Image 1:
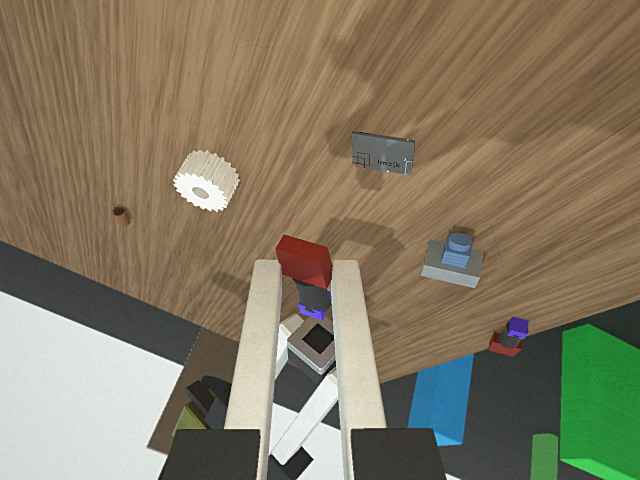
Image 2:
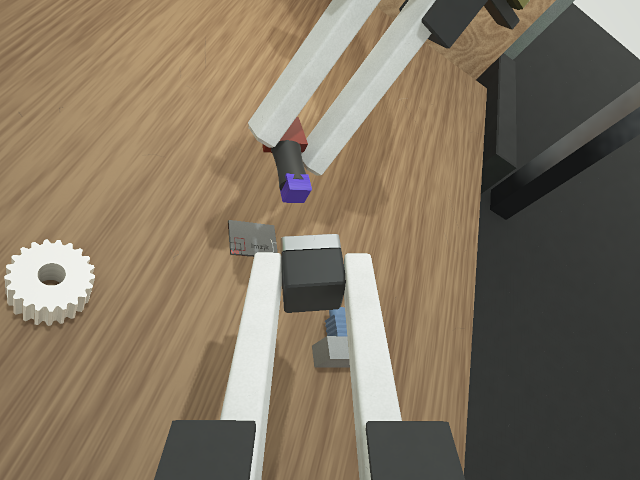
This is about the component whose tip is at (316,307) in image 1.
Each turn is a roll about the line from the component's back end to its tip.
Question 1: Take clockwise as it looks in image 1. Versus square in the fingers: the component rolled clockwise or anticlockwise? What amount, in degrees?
25° clockwise
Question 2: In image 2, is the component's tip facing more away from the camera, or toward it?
Toward
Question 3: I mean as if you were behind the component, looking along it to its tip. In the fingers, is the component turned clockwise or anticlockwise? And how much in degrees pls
25° clockwise
